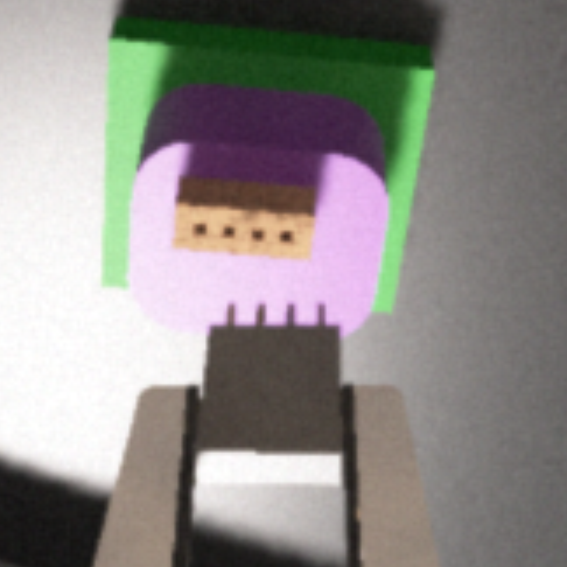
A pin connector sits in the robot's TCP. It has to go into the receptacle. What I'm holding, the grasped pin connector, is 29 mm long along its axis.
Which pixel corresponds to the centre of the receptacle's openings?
(243, 233)

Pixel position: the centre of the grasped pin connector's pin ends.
(276, 305)

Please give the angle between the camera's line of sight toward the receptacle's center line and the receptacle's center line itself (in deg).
34

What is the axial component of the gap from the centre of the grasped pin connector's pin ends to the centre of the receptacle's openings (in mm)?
8.2

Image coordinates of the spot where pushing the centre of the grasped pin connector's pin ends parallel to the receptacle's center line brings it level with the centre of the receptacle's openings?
(276, 265)

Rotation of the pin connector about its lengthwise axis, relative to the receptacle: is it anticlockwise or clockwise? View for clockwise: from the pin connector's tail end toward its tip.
anticlockwise

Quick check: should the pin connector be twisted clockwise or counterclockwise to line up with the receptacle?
clockwise

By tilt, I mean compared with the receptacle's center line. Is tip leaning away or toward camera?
away

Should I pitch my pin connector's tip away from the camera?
No.

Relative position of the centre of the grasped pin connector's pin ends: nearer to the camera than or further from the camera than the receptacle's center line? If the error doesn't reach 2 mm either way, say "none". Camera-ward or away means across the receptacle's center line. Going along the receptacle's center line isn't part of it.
further

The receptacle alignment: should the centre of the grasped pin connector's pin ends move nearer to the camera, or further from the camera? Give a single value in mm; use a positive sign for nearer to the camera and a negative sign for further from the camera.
4.6
